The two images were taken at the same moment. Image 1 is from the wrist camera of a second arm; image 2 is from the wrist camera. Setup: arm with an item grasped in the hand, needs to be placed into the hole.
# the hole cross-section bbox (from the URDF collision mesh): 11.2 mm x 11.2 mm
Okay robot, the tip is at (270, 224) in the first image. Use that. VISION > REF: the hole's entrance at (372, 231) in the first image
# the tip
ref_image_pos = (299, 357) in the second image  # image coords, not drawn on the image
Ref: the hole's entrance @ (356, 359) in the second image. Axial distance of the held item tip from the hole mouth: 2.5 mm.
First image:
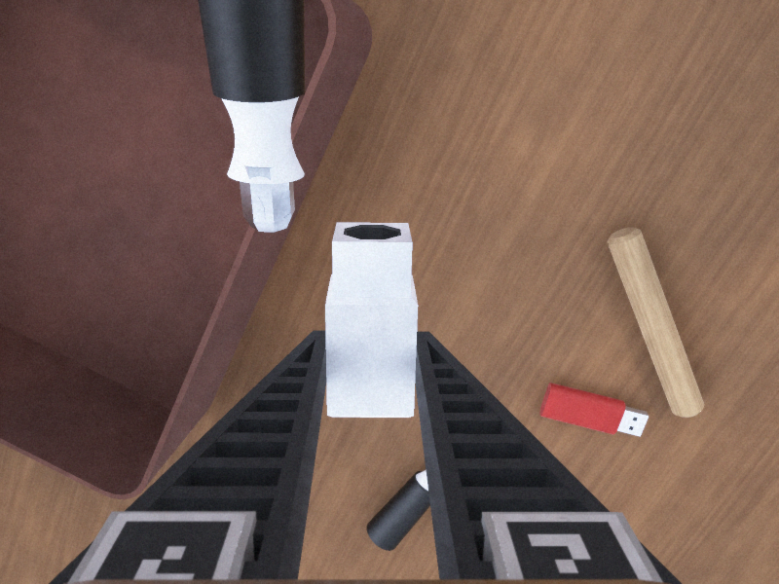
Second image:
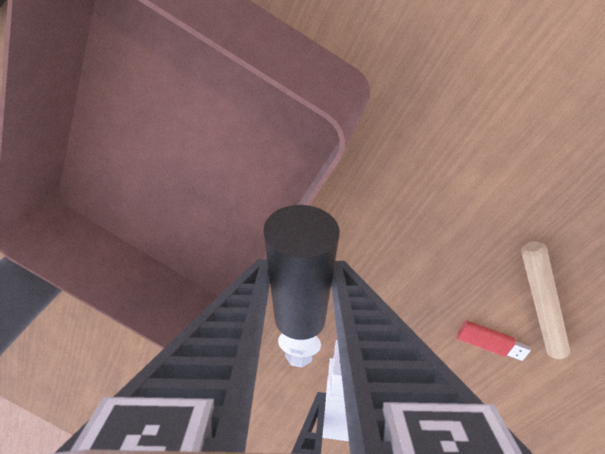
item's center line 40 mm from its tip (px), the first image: (252, 13)
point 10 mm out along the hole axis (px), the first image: (372, 185)
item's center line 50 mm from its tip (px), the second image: (300, 277)
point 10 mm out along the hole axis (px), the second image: (358, 341)
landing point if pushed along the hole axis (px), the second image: (299, 361)
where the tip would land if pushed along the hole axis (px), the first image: (270, 235)
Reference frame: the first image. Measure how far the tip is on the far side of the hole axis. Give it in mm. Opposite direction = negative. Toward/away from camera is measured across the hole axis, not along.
-2
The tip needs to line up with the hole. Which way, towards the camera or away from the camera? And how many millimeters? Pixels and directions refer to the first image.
away, 2 mm
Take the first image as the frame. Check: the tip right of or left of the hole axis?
left
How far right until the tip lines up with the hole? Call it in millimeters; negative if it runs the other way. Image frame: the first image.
21
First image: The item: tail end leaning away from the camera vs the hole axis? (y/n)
no
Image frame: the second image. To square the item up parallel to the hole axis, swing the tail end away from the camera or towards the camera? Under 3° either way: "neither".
away
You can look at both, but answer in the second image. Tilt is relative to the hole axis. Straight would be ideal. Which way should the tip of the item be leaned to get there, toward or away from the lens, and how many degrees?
Toward the lens, 12°
